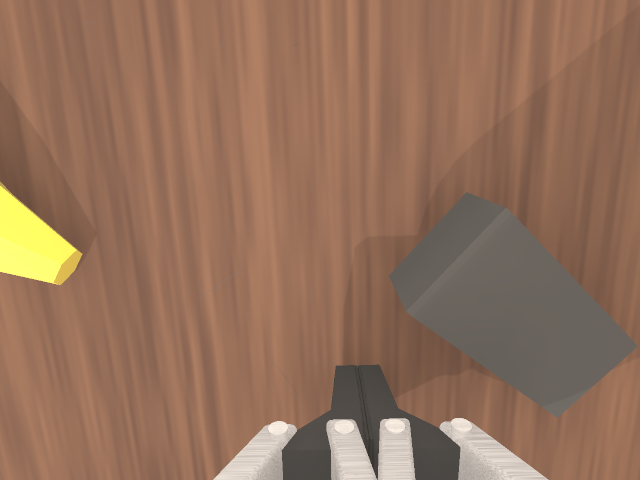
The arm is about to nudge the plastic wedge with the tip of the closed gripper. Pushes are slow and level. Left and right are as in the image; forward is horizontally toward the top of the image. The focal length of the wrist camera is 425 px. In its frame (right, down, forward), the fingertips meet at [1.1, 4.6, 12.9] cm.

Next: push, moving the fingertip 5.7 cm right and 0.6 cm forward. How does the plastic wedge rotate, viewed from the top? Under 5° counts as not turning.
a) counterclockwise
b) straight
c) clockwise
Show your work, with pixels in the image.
The push goes from [357, 391] to [548, 373].
In the image, it goes mostly right.
The center of mass is at [502, 301]. Projected to the push's height, it's at [495, 295].
The push's line passes below the center of mass.
Pushing right, below the center of mass, turns it counterclockwise.
Answer: a
